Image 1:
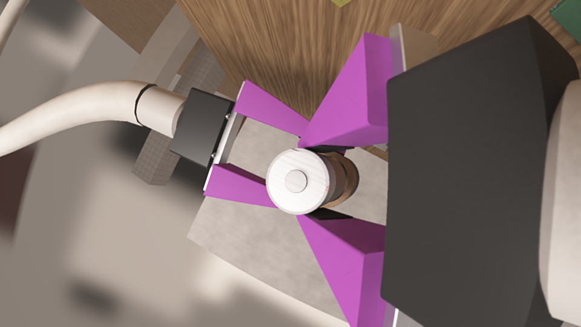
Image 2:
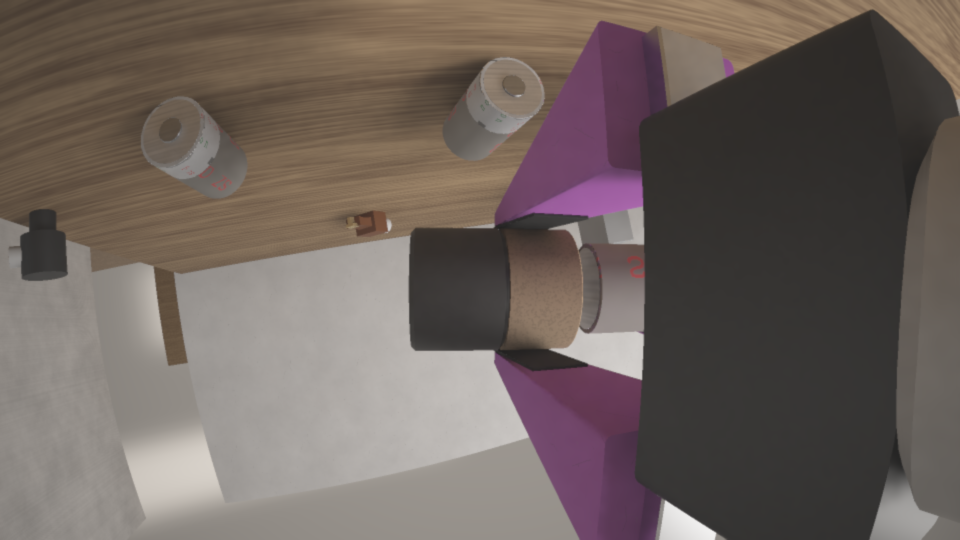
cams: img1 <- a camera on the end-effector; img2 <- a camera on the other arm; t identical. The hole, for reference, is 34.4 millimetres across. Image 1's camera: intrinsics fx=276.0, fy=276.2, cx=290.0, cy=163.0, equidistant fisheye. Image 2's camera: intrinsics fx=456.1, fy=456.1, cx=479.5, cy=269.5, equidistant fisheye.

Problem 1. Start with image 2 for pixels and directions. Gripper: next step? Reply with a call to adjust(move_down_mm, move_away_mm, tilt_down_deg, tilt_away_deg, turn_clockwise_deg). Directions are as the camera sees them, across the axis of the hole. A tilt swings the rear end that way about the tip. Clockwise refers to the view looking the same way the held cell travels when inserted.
adjust(0.1, 0.0, 0, 0, 0)
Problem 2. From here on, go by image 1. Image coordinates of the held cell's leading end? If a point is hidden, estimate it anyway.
(322, 179)
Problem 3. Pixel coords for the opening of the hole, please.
(324, 179)
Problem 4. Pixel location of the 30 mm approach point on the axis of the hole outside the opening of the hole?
(315, 180)
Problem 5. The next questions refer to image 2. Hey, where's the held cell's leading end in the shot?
(584, 288)
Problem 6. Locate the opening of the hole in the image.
(563, 288)
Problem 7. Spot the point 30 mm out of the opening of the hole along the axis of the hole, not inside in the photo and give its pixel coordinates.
(638, 288)
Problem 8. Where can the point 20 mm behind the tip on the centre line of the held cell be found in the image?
(634, 287)
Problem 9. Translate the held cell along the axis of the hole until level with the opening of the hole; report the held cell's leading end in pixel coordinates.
(563, 288)
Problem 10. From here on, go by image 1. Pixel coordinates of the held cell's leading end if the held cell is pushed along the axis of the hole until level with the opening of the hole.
(324, 179)
